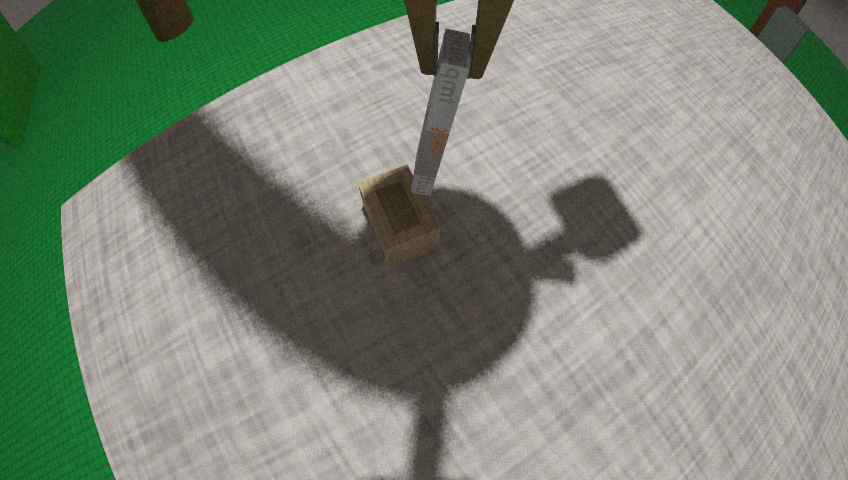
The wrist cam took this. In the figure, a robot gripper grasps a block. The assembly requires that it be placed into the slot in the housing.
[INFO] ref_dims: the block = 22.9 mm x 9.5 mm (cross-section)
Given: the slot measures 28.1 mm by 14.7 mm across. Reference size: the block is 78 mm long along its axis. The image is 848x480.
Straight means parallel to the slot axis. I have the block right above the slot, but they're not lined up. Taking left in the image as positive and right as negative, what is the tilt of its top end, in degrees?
-9°

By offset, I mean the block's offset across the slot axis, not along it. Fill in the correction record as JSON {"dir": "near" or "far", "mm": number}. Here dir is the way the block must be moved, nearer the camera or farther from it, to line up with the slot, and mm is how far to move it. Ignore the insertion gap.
{"dir": "near", "mm": 8.3}

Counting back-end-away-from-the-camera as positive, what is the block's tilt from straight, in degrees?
4 degrees

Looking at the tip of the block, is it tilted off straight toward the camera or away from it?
Toward

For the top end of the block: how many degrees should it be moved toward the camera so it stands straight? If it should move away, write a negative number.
+4°

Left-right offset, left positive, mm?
-13.5 mm

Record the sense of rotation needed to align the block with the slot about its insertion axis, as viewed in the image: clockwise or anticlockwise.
anticlockwise

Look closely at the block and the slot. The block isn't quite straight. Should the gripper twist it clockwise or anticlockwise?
anticlockwise

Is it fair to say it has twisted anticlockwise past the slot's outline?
No
